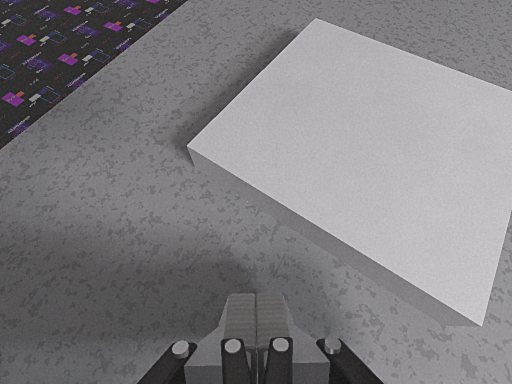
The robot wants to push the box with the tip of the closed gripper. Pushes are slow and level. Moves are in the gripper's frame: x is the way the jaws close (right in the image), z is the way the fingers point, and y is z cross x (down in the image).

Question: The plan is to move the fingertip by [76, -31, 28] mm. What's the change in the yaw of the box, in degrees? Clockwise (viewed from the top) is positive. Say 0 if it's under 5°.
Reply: -22

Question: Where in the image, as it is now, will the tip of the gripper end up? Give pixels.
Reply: [412, 216]

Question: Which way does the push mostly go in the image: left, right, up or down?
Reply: right

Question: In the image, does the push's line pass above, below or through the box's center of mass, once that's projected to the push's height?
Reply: Below it
